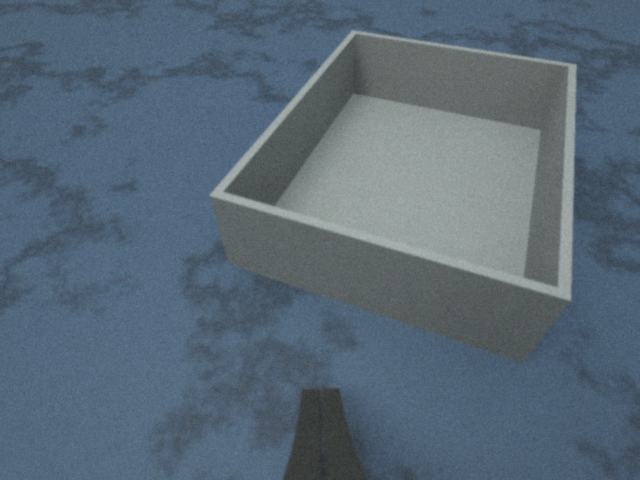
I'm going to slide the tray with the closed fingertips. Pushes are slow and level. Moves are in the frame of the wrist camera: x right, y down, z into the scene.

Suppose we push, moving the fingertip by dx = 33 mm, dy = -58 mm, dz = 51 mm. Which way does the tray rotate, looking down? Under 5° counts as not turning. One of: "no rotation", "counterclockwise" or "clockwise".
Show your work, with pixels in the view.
The push goes from [320, 398] to [387, 238].
In the view, it goes mostly up.
The center of mass is at [414, 167]. Projected to the push's height, it's at [412, 176].
The push's line passes through the center of mass.
Pushing up, through the center of mass, slides it with almost no turn.
Answer: no rotation
